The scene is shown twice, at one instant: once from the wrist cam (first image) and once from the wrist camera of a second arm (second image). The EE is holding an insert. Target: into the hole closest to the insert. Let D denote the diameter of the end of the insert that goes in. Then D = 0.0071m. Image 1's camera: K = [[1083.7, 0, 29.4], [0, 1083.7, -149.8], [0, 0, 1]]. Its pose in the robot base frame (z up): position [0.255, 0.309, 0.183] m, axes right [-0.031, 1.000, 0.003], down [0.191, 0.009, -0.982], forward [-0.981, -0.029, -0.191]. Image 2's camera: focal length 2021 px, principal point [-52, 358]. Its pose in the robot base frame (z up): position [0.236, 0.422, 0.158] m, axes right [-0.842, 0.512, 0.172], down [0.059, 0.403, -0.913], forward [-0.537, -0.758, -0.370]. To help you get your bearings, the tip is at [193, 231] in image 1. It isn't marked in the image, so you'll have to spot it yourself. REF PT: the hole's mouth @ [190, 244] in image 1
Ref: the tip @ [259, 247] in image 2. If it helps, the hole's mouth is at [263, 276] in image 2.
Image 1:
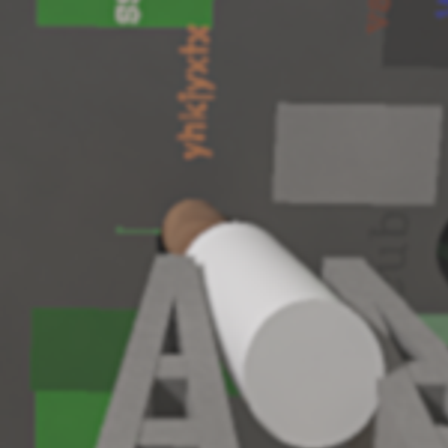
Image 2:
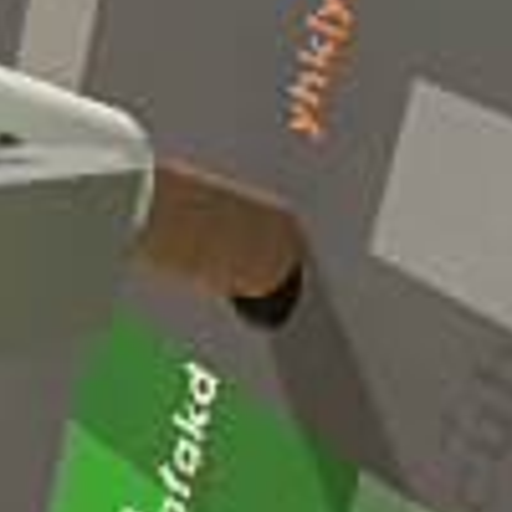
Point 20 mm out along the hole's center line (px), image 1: [214, 358]
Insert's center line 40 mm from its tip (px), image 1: [310, 369]
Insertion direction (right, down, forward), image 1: [0.03, -0.19, 0.98]
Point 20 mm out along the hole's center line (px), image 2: [28, 288]
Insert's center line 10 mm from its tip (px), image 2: [168, 217]
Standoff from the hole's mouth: 1.1 mm
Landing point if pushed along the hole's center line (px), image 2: [272, 246]
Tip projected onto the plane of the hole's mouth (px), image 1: [192, 225]
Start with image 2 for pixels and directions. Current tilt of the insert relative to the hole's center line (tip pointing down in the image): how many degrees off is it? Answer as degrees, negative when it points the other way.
+12
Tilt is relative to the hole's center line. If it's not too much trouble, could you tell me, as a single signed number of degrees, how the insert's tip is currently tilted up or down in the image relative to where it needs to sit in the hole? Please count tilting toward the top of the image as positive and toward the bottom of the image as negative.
-12°
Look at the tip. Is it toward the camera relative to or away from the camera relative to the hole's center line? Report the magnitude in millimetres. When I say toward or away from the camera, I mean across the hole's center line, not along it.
Toward, 1.0 mm
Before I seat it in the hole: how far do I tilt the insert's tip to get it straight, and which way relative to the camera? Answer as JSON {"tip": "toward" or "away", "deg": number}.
{"tip": "toward", "deg": 12}
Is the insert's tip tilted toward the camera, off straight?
No.
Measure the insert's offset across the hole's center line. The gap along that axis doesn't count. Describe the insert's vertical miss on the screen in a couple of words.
Too far up
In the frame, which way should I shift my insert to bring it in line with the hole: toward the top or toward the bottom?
bottom
